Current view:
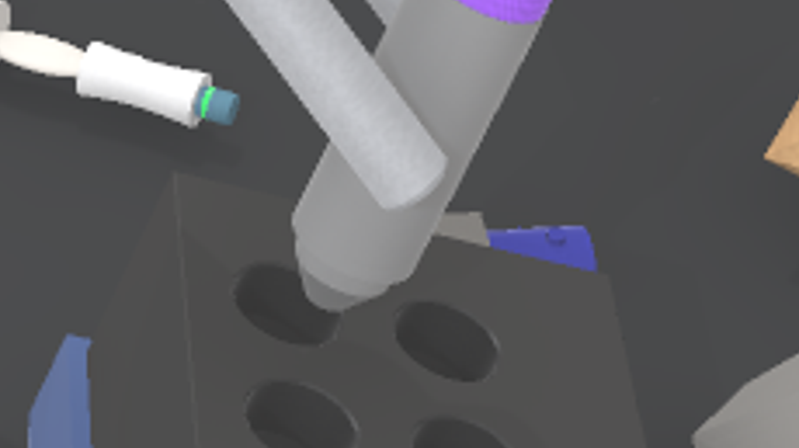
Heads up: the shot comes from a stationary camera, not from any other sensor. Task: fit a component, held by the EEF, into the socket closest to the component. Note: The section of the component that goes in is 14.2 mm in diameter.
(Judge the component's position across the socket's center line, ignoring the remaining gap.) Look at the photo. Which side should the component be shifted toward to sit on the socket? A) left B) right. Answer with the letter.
A
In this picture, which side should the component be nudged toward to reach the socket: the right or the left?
It should be nudged toward the left.
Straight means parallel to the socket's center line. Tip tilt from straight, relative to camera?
7.2° toward the camera.
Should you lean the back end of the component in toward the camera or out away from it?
toward
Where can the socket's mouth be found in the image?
[288, 303]
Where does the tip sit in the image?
[324, 298]
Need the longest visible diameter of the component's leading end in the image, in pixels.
42 px
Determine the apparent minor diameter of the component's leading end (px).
21 px
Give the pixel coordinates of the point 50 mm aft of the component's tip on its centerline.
[475, 4]
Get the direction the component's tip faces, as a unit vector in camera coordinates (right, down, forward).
[-0.44, 0.84, 0.30]
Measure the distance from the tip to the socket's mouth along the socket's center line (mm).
5.4 mm
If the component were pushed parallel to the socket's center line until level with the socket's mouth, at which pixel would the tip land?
[310, 326]
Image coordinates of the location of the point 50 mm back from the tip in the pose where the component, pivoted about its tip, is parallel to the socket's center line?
[464, 23]
